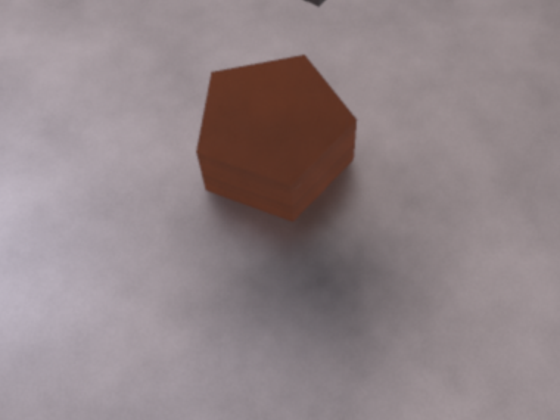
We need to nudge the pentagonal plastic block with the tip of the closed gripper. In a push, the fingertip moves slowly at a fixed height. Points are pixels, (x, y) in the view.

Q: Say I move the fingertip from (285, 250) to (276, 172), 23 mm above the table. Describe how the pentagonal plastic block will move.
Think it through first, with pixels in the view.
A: In the view, it goes mostly up.
The center of mass is at (273, 135). Projected to the push's height, it's at (272, 124).
The push's line passes through the center of mass.
Pushing up, through the center of mass, slides it with almost no turn.
Answer: It slides along with almost no turn.
